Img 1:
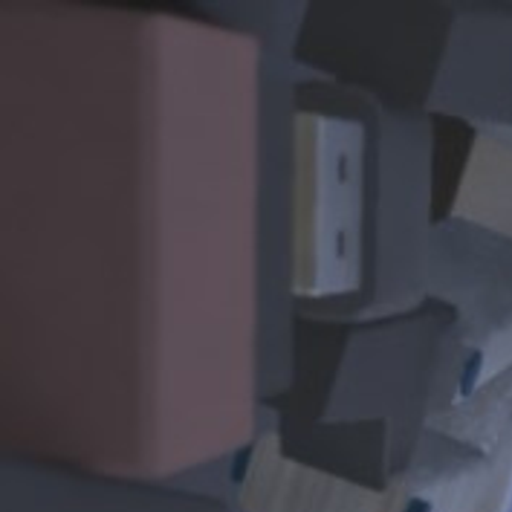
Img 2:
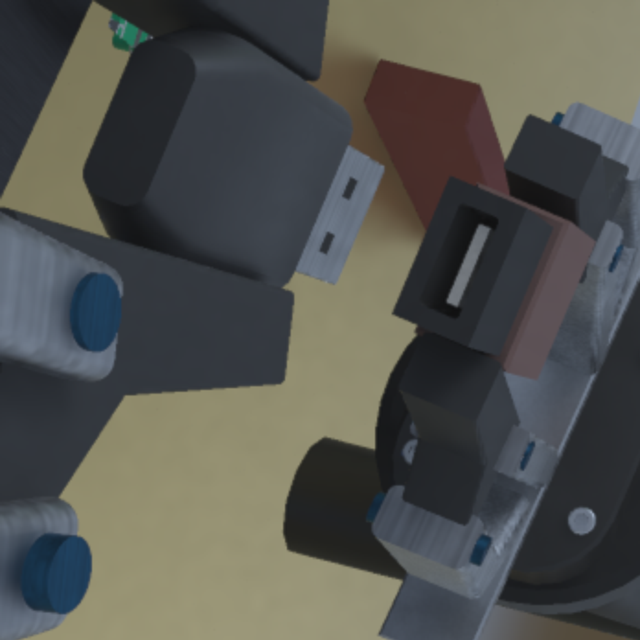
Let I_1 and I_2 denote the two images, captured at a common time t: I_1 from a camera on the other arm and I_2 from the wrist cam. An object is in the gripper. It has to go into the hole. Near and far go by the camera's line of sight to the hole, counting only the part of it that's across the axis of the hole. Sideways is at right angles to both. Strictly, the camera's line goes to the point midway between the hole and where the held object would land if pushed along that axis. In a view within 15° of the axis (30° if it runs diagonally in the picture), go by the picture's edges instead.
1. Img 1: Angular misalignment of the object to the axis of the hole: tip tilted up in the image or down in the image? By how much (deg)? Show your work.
Tip at x=286, y=202
30 mm back along its center line: x=384, y=203
If it were straight, that would be at x=384, y=202
The difference has a component of 1.1 px down in the image
At about 12.75 px/mm, that's 1.1 / 12.75 = 0.1 mm
Its back end leans asin(0.1 / 30) = 0° that way
Answer: 0°
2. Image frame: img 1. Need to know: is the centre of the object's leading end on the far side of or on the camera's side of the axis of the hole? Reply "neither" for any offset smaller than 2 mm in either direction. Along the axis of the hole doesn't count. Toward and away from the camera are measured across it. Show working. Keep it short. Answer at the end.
Img 1: tip at x=286, y=202, hole at x=204, y=228
Img 2: tip at x=339, y=217, hole at x=459, y=261
Let g be the gap along the axis, d the offset away from img 1's camera, and s the offset downward in img 1
s ≈ -1.4 mm
In img 1 it looks 5.4 mm out along the axis: 0.28 g - 0.96 d - 0.02 s = 5.4
In img 2 it looks 11.3 mm out along the axis: 0.32 g + 0.95 d - 0.06 s = 11.3
Solving: g = 27.7 mm, d = 2.5 mm
Answer: Far side
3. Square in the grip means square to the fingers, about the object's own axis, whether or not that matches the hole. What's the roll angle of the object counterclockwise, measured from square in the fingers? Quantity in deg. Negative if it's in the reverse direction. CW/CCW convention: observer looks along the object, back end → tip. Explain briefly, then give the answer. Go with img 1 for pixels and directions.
Across its tip, its midline runs from x=285, y=292 to x=288, y=111
Square in the fingers, that would run from x=259, y=286 to x=314, y=118
So it's rolled about 16° clockwise
Answer: -16
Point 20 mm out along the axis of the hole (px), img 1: x=296, y=224
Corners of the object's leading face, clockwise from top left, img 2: x=343, y=149, x=386, y=167, x=336, y=286, x=293, y=267
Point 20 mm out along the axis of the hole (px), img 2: x=398, y=231
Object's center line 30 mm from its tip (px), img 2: x=180, y=142
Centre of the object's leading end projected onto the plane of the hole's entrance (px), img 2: x=434, y=261
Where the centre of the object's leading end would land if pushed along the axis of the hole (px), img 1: x=155, y=202
